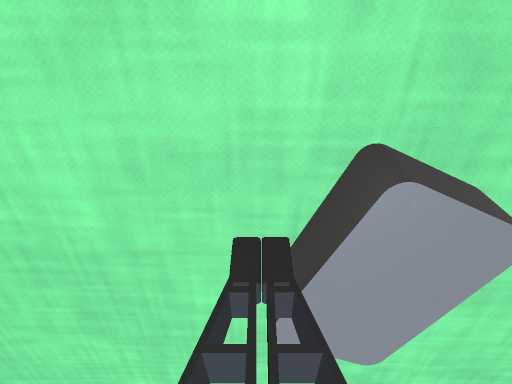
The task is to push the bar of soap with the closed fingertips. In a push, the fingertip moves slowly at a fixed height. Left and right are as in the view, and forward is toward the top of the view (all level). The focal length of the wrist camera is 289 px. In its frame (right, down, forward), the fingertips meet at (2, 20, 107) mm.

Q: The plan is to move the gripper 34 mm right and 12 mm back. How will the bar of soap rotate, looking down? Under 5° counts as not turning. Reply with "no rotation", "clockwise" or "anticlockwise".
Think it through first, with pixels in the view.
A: The push goes from (261, 247) to (345, 270).
In the view, it goes mostly right.
The center of mass is at (371, 269). Projected to the push's height, it's at (376, 282).
The push's line passes through the center of mass.
Pushing right, through the center of mass, slides it with almost no turn.
Answer: no rotation
